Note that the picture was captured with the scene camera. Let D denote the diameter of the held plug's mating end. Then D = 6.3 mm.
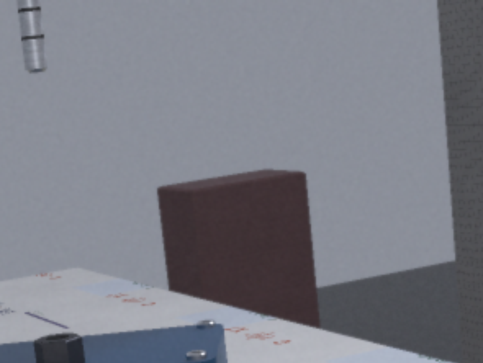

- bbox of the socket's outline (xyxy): [45, 334, 69, 340]
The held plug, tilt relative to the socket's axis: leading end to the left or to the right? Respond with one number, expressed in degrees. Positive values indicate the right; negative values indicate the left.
-1
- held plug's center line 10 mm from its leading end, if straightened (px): [31, 35]
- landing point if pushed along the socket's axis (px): [72, 336]
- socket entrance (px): [57, 337]
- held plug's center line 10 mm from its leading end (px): [32, 35]
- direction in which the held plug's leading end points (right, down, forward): [0.10, 0.97, 0.21]
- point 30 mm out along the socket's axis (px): [43, 236]
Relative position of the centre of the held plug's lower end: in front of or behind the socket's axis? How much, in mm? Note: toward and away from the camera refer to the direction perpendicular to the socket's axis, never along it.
Unclear from this view: probably between 4.0 mm in front and 8.0 mm behind. A closer look or another angle would help.
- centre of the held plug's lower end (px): [36, 72]
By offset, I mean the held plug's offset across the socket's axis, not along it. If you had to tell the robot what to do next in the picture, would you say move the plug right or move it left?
I'd say move it left.
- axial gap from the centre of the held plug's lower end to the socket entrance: 75.7 mm
